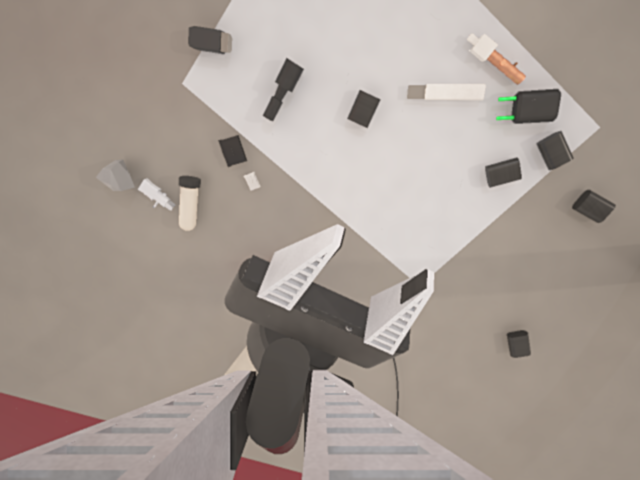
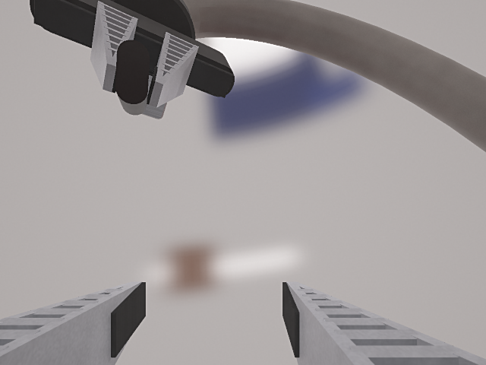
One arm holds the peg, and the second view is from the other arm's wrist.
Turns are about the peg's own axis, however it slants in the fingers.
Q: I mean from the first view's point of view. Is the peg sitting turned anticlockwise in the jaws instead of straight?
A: No
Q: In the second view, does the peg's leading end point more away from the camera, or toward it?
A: Toward
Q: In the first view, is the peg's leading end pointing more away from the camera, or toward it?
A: Away
